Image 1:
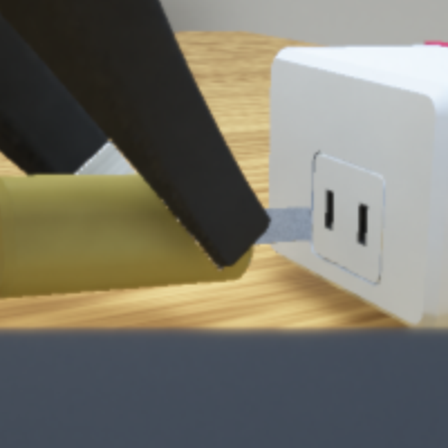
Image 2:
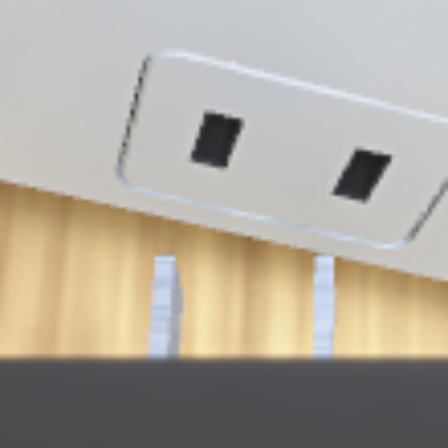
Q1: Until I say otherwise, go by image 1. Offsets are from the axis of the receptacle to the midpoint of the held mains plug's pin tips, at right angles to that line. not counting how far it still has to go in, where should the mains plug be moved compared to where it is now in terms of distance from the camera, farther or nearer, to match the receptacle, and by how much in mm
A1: nearer, 2 mm
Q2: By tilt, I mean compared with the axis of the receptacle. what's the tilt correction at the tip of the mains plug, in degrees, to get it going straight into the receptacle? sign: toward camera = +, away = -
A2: +5°
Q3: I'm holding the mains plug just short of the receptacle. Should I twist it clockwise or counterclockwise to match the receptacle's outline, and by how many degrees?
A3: Clockwise, 17 degrees.
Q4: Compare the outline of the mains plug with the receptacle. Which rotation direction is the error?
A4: Counterclockwise
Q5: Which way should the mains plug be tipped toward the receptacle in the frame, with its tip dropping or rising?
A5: rising
